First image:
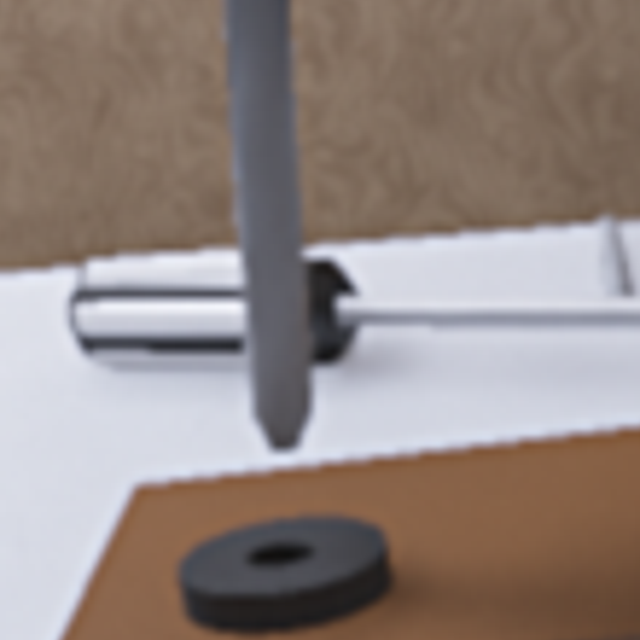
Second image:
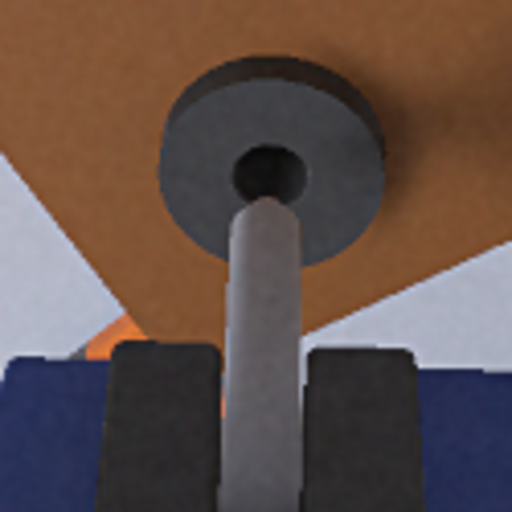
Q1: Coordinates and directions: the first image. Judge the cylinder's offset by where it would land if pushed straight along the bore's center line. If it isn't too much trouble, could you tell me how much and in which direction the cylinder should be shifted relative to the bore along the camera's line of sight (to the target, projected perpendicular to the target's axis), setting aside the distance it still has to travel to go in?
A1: 1.5 mm toward the camera
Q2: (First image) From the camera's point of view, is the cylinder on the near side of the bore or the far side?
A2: The far side.
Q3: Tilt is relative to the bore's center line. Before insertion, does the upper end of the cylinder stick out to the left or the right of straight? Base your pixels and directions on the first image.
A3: right
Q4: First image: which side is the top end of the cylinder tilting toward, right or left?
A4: right
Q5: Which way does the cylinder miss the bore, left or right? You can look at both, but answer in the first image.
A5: right
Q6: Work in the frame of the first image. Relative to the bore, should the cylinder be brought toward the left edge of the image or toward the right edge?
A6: It should be brought toward the left edge.
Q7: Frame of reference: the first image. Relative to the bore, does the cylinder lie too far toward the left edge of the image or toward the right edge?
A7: It lies too far toward the right edge.
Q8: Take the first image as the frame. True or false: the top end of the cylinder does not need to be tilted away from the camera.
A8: True
